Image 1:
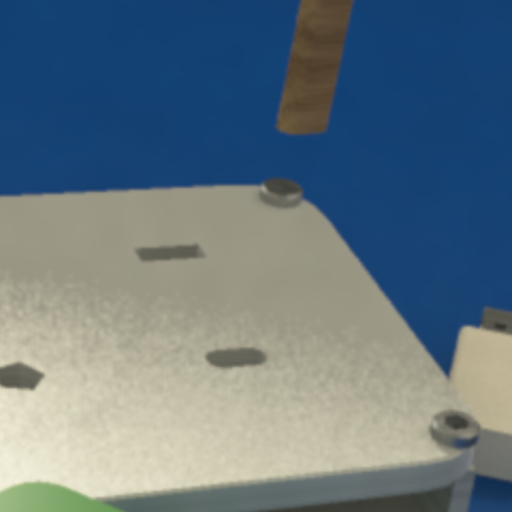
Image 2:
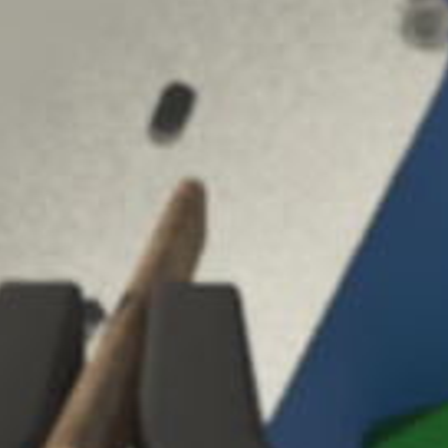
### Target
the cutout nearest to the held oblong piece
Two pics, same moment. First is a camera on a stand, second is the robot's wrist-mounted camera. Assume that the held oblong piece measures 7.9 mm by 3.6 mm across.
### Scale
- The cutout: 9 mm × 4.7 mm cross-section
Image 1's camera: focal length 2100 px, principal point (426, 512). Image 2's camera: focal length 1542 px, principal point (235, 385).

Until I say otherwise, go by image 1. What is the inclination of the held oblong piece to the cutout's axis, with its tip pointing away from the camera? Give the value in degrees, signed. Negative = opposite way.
-9
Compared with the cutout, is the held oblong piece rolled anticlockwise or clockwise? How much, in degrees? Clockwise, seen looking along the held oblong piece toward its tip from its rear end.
Anticlockwise, 23°
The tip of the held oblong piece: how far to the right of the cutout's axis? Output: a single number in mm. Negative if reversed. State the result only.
4
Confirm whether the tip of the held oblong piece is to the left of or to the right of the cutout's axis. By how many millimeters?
Right, 4 mm
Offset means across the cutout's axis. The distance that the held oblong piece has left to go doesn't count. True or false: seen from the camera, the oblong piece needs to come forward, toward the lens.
False
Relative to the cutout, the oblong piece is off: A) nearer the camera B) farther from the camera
A
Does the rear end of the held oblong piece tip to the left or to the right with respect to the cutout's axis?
Right
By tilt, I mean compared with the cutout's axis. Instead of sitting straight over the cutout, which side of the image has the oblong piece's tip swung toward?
Left
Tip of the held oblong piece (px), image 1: (301, 128)
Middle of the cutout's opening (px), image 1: (236, 357)
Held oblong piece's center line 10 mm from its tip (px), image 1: (316, 54)
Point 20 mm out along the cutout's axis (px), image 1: (252, 232)
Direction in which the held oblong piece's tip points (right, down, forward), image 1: [-0.22, 0.88, 0.42]
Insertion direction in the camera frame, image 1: [-0.16, 0.80, 0.57]
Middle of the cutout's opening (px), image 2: (172, 115)
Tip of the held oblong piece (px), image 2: (190, 215)
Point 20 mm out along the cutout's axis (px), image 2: (163, 176)
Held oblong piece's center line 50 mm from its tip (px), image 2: (117, 387)
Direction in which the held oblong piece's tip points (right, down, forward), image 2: [0.08, -0.35, 0.93]
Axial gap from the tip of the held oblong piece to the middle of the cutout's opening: 37 mm
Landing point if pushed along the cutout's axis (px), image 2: (201, 95)
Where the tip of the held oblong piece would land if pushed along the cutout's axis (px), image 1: (267, 364)
